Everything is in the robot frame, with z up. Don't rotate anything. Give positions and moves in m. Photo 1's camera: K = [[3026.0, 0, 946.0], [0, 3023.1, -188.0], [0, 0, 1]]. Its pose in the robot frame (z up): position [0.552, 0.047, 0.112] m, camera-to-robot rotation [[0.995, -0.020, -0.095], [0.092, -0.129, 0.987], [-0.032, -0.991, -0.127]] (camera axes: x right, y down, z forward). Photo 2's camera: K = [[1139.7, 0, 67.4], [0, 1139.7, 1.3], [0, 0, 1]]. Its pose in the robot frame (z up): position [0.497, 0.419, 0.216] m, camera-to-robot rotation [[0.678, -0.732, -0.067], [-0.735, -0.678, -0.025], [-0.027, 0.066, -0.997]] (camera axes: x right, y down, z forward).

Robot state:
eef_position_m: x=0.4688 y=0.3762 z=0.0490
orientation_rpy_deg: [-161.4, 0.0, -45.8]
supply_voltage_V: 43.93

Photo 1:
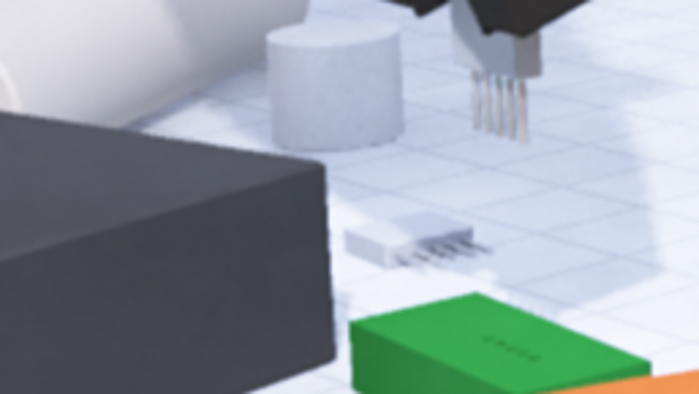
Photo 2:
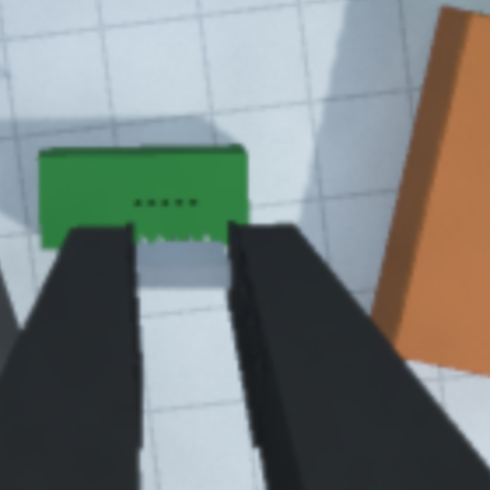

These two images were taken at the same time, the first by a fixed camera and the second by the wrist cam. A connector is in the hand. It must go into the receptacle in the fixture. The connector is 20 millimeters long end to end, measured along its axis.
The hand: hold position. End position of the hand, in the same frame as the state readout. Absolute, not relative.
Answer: x=0.4688 y=0.3762 z=0.0490
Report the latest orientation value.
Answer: [-161.4, 0.0, -45.8]
